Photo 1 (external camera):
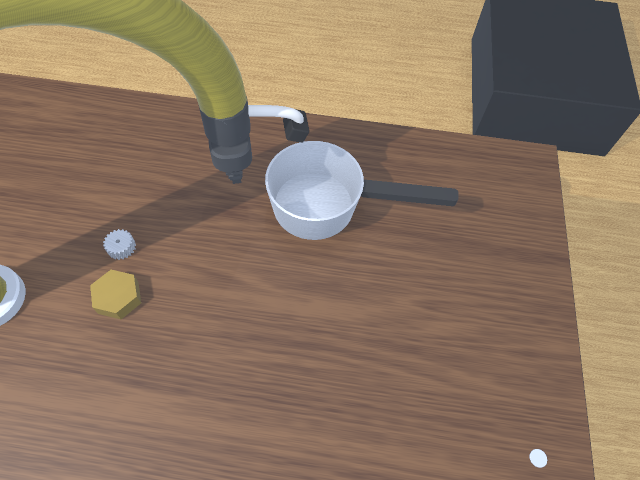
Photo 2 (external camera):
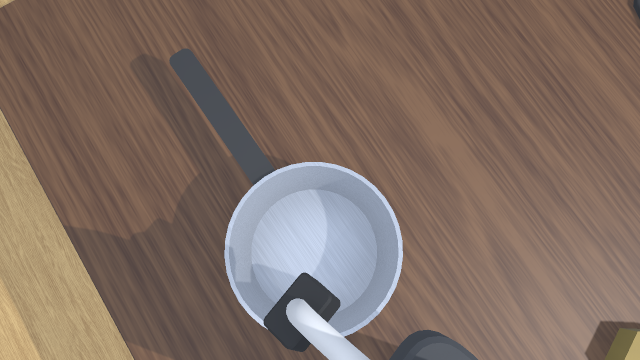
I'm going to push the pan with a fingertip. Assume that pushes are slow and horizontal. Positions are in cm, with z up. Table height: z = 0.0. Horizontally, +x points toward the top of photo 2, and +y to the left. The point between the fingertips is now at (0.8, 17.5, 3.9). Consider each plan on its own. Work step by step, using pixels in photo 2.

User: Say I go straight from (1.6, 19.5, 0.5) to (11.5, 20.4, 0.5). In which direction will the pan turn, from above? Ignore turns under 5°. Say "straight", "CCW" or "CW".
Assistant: Center of mass: (308, 242)
Path: (363, 353) to (351, 241)
Looking along the push, its line passes 4.0 cm right of the center of mass.
Pushing on the right turns it counterclockwise.
Answer: CCW

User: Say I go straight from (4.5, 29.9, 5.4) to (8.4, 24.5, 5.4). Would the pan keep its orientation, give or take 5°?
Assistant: Center of mass: (308, 242)
Path: (238, 326) to (306, 277)
Looking along the push, its line passes 2.4 cm right of the center of mass.
Pushing on the right turns it counterclockwise.
Answer: No.
